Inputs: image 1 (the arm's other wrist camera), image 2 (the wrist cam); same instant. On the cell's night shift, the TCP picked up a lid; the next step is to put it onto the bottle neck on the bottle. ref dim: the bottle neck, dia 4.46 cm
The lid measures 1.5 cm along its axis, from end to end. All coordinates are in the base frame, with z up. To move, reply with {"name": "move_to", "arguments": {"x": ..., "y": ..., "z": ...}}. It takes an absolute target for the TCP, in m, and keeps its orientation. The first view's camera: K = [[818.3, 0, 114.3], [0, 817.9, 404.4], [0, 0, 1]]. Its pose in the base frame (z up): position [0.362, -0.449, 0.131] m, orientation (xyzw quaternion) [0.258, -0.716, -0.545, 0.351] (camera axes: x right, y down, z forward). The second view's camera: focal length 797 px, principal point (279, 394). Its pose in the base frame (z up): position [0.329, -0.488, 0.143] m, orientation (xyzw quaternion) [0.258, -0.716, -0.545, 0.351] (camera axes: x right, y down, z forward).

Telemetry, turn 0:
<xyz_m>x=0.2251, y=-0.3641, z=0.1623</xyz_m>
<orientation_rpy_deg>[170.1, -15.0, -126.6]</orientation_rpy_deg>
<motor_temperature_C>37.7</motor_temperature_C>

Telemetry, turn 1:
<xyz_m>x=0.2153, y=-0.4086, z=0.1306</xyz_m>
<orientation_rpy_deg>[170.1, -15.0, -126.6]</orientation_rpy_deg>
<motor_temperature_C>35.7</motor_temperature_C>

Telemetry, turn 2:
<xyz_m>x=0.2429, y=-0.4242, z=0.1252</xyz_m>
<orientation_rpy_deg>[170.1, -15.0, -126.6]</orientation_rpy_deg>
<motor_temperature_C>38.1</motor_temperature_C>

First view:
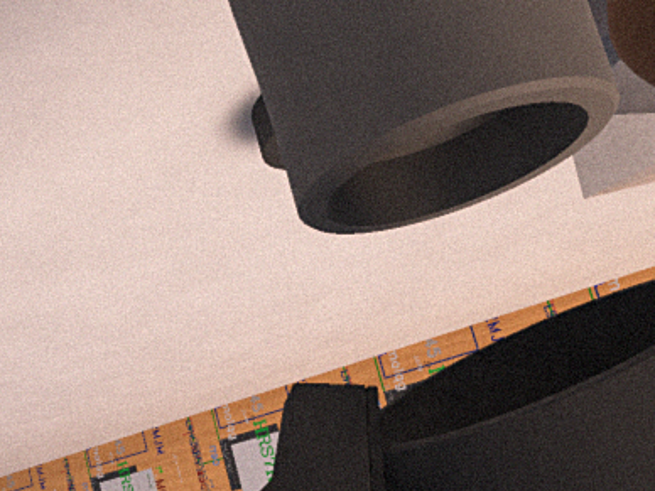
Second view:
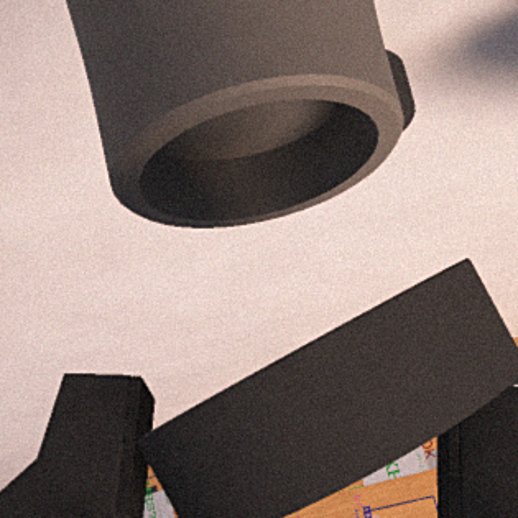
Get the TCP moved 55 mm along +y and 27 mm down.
{"name": "move_to", "arguments": {"x": 0.2429, "y": -0.3692, "z": 0.0982}}
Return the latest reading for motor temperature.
38.1 C
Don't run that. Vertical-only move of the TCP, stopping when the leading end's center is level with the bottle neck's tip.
{"name": "move_to", "arguments": {"x": 0.2429, "y": -0.4242, "z": 0.0952}}
